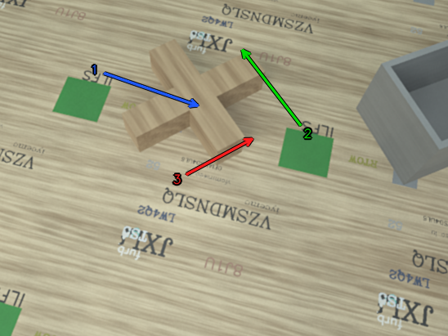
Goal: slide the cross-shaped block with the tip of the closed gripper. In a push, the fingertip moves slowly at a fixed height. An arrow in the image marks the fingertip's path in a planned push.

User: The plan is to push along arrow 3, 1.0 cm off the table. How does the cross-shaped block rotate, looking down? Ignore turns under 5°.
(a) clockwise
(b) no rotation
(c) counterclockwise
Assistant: c
